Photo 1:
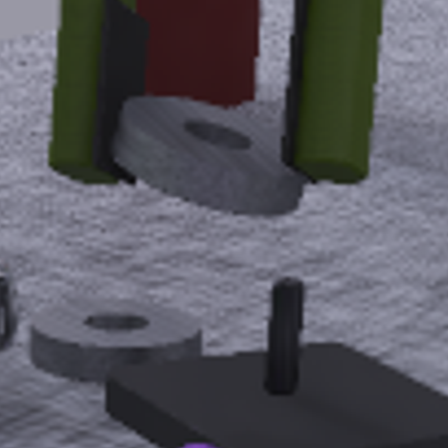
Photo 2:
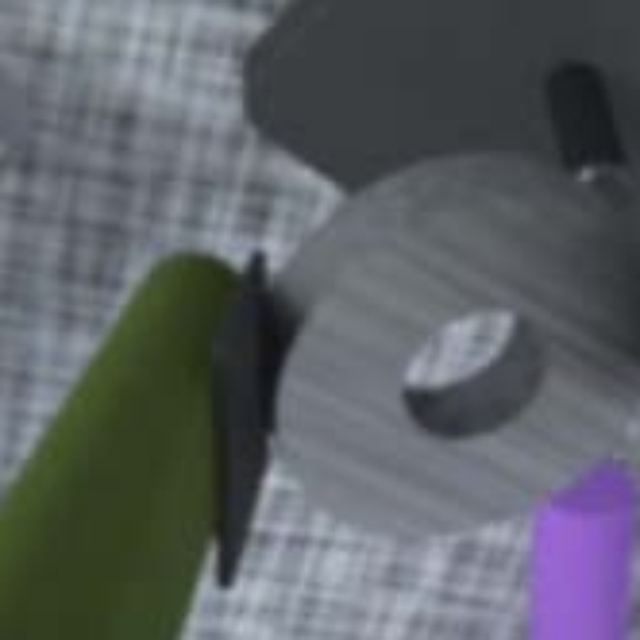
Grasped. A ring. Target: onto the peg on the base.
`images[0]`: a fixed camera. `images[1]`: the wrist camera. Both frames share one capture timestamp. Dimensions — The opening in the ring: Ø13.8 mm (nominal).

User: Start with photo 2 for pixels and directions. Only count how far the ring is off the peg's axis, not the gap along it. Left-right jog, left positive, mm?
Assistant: -17.2 mm

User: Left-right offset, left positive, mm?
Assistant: 17.2 mm
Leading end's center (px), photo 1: [205, 176]
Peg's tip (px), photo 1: [288, 281]
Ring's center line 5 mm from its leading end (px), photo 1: [213, 150]
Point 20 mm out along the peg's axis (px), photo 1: [297, 172]
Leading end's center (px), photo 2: [445, 326]
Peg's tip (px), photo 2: [603, 194]
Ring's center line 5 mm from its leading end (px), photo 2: [465, 358]
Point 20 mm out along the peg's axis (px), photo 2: [638, 317]
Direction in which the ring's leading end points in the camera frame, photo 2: [-0.35, -0.56, 0.75]
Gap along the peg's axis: 17.9 mm
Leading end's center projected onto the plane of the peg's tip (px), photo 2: [428, 215]
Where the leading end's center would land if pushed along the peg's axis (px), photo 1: [199, 272]
